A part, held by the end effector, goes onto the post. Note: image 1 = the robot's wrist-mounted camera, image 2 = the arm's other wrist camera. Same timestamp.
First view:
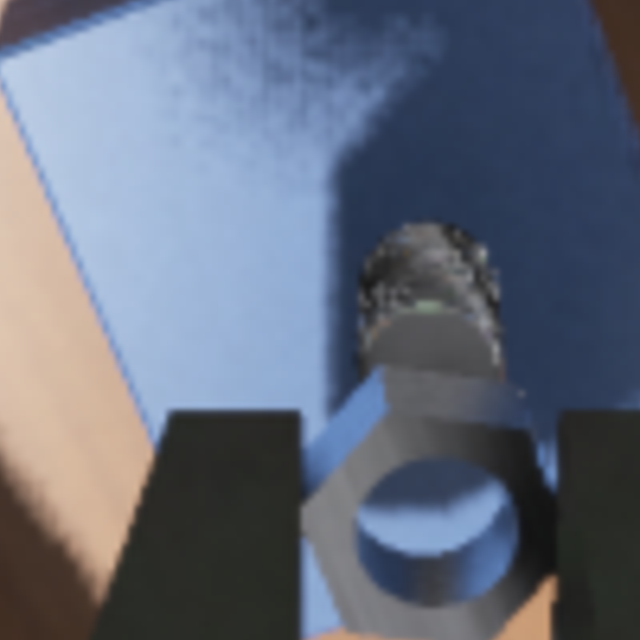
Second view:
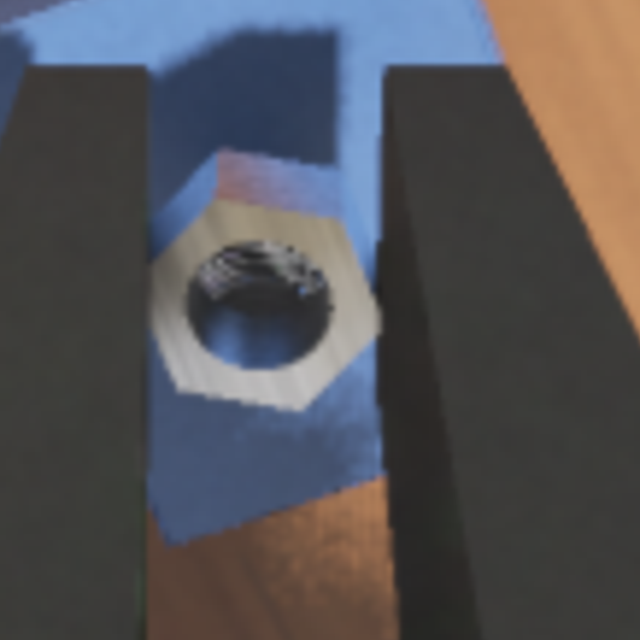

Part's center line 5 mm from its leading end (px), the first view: [435, 531]
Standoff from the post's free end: 0.5 mm
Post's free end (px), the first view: [430, 372]
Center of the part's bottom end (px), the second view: [262, 251]
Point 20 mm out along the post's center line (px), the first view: [435, 583]
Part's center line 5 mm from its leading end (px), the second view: [259, 305]
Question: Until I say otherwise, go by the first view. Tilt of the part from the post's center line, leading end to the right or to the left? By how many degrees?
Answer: Left, 4 deg
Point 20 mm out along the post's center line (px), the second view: [276, 578]
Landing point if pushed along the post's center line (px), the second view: [261, 246]
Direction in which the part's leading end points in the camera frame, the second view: [0.05, -0.44, 0.90]
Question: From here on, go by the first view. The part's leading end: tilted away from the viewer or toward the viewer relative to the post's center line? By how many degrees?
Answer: 0 deg
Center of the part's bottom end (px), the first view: [426, 481]
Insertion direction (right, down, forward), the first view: [0.01, -0.40, 0.92]
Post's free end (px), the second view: [258, 334]
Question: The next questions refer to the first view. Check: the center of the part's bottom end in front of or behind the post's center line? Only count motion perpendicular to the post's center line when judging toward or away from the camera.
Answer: Behind
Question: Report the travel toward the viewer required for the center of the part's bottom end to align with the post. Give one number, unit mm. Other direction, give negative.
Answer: 4.5
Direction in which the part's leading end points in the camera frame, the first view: [-0.05, -0.40, 0.92]
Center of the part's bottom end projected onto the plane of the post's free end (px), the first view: [426, 476]
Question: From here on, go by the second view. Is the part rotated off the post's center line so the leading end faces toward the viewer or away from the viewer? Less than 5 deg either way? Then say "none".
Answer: none
